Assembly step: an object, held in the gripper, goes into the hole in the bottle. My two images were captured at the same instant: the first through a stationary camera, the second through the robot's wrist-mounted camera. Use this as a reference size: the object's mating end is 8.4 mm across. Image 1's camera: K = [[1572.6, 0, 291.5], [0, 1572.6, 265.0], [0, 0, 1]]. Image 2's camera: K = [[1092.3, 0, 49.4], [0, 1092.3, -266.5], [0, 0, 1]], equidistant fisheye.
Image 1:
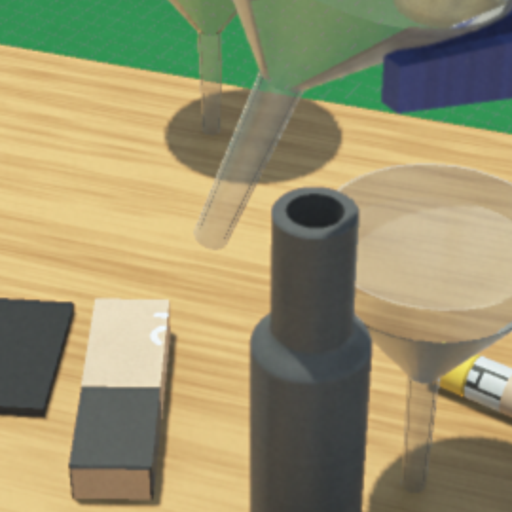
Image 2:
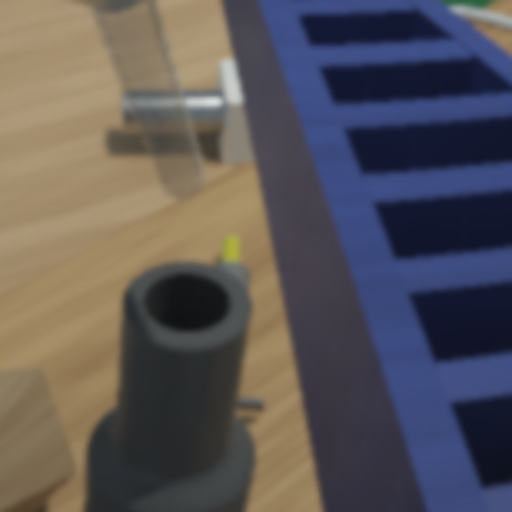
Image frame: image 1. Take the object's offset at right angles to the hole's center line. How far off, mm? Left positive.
20.2 mm

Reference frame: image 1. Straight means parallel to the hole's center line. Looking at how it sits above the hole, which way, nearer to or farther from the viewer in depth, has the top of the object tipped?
Toward the viewer

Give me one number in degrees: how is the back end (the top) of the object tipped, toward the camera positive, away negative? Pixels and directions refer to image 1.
+6°

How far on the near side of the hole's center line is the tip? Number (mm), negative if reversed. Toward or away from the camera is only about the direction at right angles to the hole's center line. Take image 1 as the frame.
12.0

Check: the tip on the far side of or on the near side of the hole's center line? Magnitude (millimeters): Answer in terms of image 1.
Near side, 12.0 mm
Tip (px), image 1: x=210, y=237
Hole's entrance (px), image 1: x=315, y=210
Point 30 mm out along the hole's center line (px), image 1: x=319, y=80
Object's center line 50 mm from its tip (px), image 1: x=302, y=35
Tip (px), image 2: x=183, y=180
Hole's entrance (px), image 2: x=187, y=301
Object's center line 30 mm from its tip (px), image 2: x=138, y=47
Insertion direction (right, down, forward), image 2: [0.01, 0.96, 0.27]
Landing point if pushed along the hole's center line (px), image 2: x=183, y=193
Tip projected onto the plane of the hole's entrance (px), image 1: x=210, y=247
